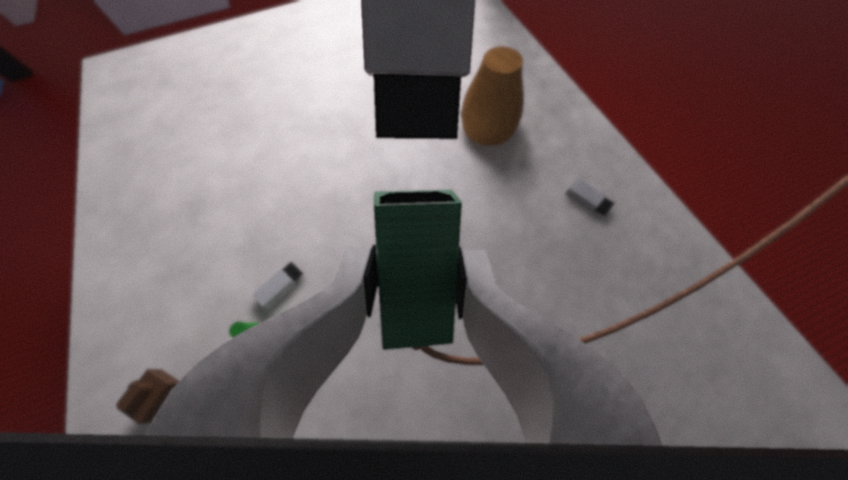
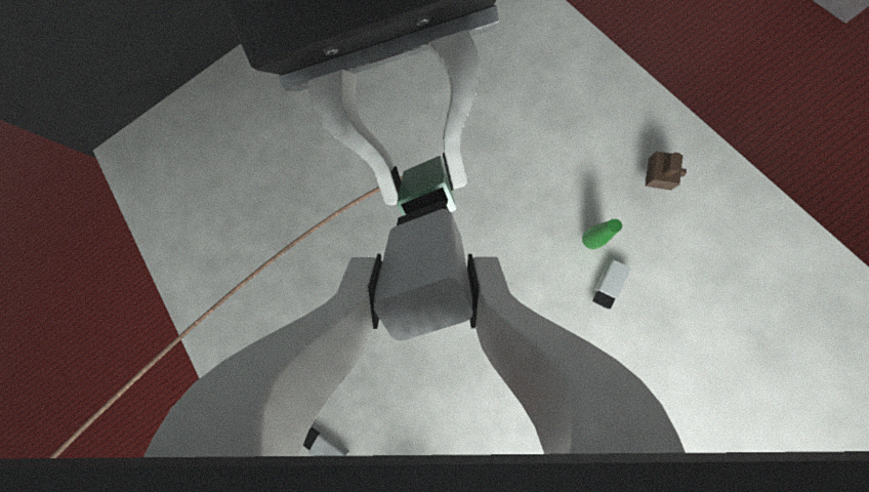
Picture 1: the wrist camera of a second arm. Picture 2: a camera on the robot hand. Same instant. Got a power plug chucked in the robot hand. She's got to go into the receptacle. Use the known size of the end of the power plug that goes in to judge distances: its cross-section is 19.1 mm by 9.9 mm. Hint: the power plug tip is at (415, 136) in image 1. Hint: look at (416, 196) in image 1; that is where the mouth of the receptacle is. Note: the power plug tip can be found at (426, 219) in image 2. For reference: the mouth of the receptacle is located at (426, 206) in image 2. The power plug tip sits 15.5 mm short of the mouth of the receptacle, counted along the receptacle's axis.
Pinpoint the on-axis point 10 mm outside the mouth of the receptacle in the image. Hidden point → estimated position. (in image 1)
(415, 159)
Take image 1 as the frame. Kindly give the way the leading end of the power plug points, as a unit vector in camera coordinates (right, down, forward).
[-0.02, 0.91, 0.41]
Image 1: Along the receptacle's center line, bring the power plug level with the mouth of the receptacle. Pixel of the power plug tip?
(415, 197)
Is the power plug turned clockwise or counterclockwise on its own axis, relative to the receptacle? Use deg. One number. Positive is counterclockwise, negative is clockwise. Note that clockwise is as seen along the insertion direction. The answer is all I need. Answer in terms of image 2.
-1
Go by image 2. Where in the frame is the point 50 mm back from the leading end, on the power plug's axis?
(423, 304)
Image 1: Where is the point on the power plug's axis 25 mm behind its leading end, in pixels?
(416, 14)
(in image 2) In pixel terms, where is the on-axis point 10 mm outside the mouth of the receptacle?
(426, 215)
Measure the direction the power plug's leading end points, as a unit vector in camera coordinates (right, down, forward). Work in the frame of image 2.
[-0.01, -0.50, 0.87]
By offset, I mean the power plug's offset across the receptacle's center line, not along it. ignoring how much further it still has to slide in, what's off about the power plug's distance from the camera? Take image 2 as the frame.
it's too close
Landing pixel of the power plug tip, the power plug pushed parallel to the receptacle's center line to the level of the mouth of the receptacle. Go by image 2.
(426, 204)
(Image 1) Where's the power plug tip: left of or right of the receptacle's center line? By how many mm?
Left, 0.1 mm
